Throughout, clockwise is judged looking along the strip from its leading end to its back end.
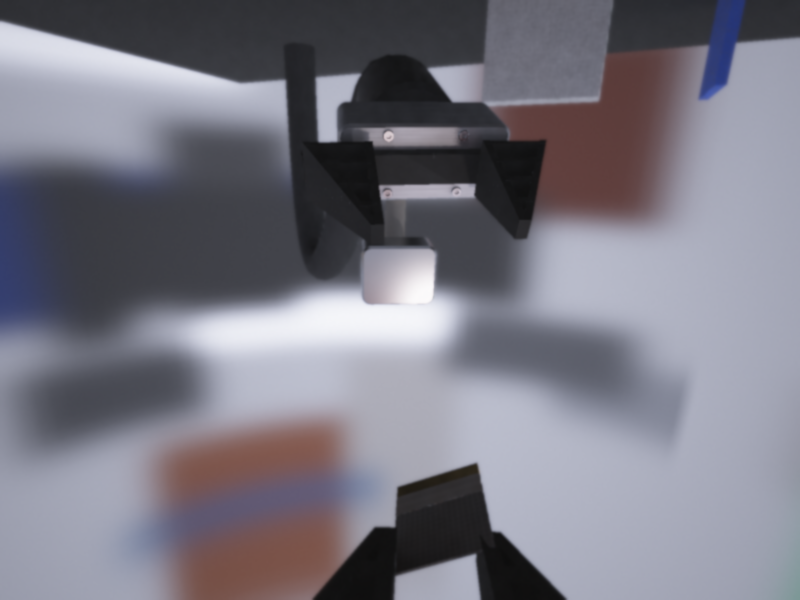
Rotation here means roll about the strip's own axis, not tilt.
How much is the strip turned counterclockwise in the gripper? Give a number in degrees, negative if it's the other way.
-23
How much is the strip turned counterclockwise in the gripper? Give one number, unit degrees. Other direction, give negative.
-23
